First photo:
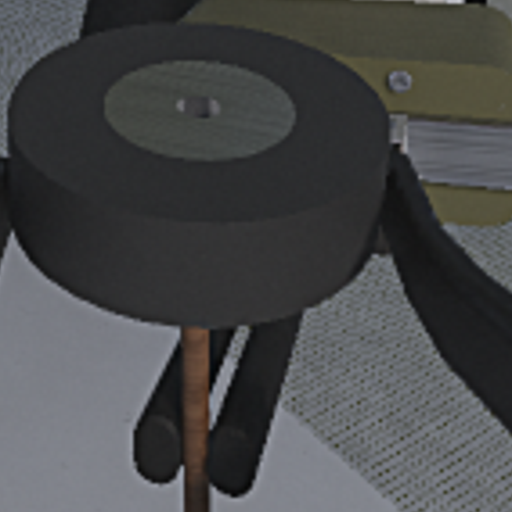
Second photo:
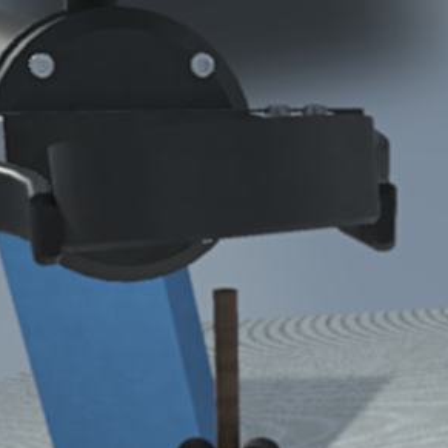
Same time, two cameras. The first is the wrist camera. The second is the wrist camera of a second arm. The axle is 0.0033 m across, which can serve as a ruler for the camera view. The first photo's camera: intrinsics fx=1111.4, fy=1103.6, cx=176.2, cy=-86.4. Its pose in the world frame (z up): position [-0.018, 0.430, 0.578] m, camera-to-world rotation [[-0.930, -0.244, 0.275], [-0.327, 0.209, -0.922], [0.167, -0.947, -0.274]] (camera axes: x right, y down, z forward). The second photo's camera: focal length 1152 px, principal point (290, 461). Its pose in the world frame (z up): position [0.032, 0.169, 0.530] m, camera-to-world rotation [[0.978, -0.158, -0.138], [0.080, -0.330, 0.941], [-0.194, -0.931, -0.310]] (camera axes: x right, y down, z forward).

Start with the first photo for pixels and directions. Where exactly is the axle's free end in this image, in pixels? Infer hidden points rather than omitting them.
(194, 255)
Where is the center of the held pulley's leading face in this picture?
(193, 205)
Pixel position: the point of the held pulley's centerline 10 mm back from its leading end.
(198, 129)
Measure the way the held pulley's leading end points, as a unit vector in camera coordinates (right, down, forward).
[-0.04, 0.93, 0.35]
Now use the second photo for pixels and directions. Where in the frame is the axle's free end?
(225, 290)
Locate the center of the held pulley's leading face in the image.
(222, 236)
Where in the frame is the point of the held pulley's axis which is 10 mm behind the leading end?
(214, 158)
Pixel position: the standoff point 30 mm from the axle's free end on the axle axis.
(220, 49)
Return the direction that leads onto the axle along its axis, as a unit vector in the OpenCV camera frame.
[0.00, 0.94, 0.34]
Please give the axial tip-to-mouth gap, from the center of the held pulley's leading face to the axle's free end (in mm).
7 mm
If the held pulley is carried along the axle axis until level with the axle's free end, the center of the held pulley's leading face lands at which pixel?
(223, 289)
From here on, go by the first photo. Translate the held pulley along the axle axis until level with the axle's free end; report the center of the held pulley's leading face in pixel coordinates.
(194, 260)
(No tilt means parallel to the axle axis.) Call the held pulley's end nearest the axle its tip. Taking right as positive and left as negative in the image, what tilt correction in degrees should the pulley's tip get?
3°
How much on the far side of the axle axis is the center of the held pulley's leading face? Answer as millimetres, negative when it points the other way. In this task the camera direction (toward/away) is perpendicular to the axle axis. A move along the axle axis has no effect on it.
-1
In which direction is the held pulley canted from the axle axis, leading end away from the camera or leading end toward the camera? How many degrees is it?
away, 9 degrees
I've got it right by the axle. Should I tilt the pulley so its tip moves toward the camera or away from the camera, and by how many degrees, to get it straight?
Tip toward the camera, 9°
